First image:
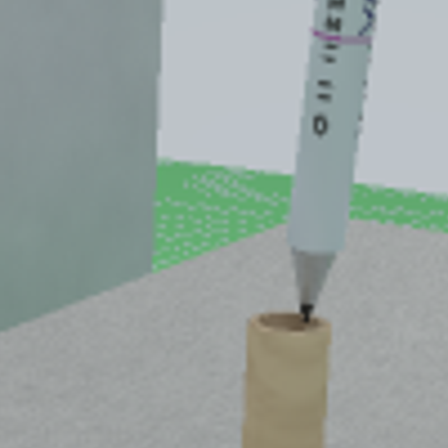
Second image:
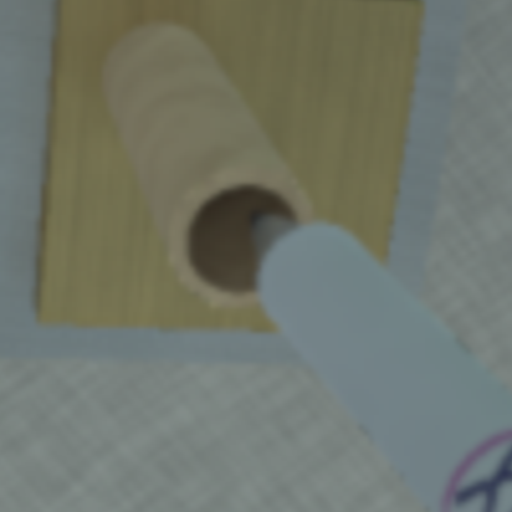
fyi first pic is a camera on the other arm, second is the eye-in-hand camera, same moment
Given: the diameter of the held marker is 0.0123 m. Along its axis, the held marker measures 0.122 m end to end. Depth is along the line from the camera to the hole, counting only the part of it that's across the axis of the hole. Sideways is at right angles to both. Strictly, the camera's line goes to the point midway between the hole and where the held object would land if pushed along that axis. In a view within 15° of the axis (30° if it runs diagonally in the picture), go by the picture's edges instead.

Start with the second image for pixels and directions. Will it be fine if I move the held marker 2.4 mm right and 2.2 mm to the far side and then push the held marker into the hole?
No. That move goes the wrong way. Swing the held marker's tail end 7 deg left and 4 deg to the near side, pivoting on its leading end. Shift the held marker 2.4 mm left and 2.2 mm to the far side. Then push it straight in.
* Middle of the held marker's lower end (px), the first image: (305, 321)
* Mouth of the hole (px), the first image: (289, 321)
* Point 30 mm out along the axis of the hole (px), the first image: (297, 183)
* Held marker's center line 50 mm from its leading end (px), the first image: (334, 95)
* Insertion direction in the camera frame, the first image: [-0.06, 0.94, 0.33]
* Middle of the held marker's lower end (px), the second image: (254, 215)
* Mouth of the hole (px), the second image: (243, 239)
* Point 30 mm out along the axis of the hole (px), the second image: (301, 355)
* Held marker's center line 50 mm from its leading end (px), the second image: (443, 421)
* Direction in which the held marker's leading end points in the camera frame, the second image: [-0.15, -0.39, 0.91]
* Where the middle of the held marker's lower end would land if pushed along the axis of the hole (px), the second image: (253, 214)
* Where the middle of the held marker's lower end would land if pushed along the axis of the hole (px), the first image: (305, 322)
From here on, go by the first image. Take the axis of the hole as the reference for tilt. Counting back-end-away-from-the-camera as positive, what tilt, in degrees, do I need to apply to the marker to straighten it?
8 degrees
